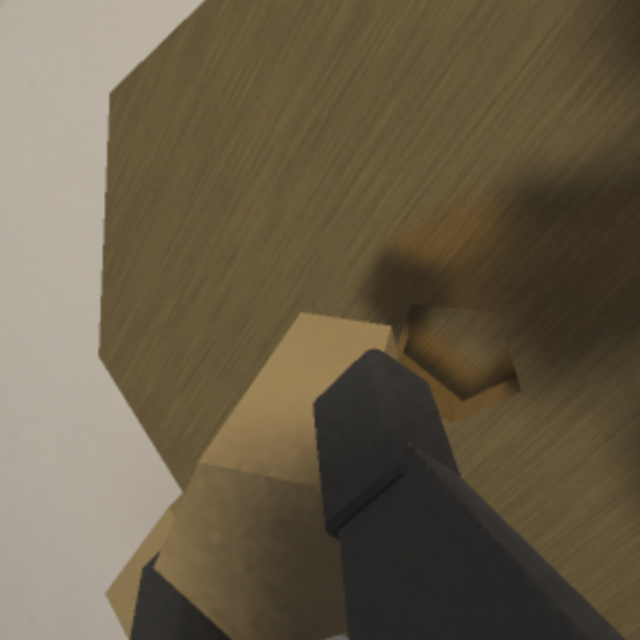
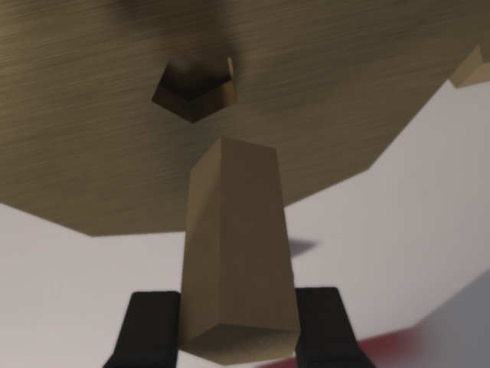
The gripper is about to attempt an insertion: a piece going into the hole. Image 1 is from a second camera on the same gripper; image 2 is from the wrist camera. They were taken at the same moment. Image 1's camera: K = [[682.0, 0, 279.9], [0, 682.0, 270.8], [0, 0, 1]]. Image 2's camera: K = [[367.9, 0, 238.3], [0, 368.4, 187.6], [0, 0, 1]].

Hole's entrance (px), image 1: [452, 361]
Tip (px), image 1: [339, 376]
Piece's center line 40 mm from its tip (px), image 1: [263, 561]
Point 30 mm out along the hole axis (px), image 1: [391, 464]
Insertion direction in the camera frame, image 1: [0.45, -0.30, 0.84]
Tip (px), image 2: [236, 169]
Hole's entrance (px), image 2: [197, 89]
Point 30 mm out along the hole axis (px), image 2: [220, 197]
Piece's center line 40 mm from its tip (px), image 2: [242, 345]
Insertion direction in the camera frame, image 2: [-0.21, -0.82, 0.54]
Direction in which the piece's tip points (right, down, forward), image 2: [-0.03, -0.75, 0.66]
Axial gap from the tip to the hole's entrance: 16.3 mm
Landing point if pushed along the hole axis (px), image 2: [223, 119]
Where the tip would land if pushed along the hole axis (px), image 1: [377, 333]

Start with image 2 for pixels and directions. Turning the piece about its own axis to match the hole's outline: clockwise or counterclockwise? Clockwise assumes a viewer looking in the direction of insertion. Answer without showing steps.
Counterclockwise

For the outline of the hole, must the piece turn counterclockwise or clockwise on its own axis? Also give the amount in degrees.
Counterclockwise, 7.2°

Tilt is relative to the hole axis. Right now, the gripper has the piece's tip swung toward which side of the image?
Right

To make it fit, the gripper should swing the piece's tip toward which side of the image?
Left

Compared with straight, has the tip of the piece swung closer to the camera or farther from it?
farther

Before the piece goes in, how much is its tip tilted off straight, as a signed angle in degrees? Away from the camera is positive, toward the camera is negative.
+9.0°

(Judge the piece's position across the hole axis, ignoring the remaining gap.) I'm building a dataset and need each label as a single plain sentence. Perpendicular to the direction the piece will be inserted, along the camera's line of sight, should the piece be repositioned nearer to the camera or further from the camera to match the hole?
It should be repositioned nearer to the camera.

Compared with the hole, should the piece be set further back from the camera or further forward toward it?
Further forward

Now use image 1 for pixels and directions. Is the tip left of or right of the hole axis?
Left

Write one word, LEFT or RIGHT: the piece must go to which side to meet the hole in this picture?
RIGHT
